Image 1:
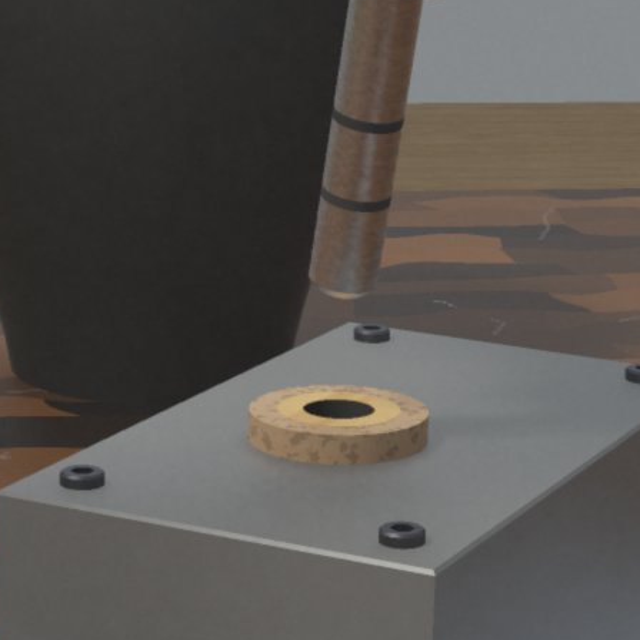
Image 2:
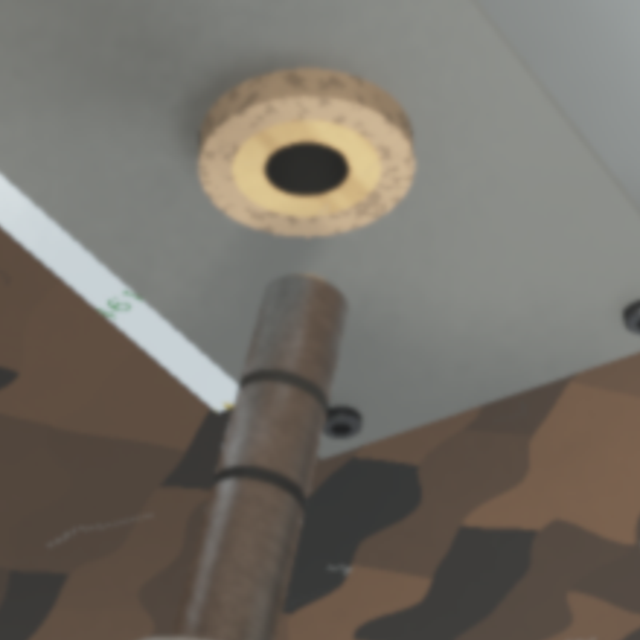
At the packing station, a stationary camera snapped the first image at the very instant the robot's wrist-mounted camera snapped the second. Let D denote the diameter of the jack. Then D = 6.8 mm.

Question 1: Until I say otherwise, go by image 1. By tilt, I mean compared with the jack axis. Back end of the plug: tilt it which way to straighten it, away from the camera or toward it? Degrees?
Away from the camera, 11°

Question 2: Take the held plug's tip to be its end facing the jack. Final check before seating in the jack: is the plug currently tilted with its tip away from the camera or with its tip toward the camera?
It is tilted with its tip 11° away from the camera.

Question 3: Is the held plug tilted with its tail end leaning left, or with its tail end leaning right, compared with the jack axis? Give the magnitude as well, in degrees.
7° right

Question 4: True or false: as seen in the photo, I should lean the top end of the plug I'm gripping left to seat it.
True
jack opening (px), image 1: [338, 409]
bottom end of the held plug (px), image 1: [341, 288]
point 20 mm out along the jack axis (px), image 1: [344, 198]
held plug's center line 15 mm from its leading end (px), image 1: [365, 136]
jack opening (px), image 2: [306, 169]
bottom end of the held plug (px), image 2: [309, 292]
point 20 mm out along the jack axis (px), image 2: [311, 392]
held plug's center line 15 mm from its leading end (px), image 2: [264, 472]
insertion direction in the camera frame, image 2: [0.00, -0.67, 0.74]
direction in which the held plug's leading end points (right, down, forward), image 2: [0.22, -0.65, 0.73]
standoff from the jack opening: 11.6 mm
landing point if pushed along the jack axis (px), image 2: [306, 168]
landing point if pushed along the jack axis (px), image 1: [338, 409]
